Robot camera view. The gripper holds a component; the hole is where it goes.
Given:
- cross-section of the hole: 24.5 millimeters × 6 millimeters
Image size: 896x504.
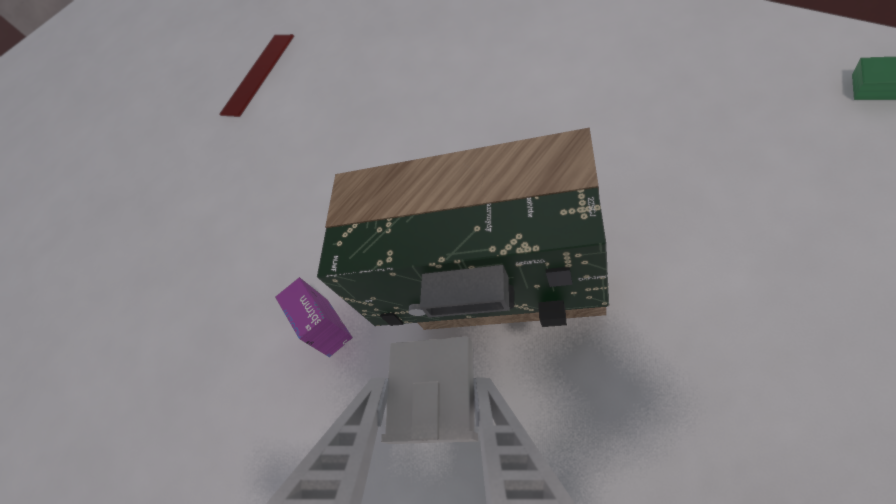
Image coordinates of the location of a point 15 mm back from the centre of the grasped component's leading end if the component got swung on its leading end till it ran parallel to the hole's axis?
(428,393)
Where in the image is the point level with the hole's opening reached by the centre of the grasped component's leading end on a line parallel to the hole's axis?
(433,300)
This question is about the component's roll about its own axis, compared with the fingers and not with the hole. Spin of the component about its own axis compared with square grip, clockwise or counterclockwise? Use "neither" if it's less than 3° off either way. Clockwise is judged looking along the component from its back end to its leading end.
Counterclockwise
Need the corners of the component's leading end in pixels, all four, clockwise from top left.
(389,342), (468,335), (472,341), (396,347)
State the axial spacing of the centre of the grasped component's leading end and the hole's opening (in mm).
13.3
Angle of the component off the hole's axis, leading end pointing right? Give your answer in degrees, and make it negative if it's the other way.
-2
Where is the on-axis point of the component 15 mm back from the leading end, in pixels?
(430,394)
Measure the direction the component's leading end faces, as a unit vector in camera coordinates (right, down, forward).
[0.00, -0.89, 0.45]
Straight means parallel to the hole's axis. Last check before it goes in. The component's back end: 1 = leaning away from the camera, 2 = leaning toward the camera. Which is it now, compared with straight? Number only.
1
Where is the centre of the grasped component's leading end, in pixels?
(431,342)
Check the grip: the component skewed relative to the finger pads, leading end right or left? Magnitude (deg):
0°
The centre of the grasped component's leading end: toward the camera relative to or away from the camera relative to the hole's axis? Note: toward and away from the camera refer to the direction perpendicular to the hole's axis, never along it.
Toward
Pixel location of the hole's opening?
(464,308)
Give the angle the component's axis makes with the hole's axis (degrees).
3
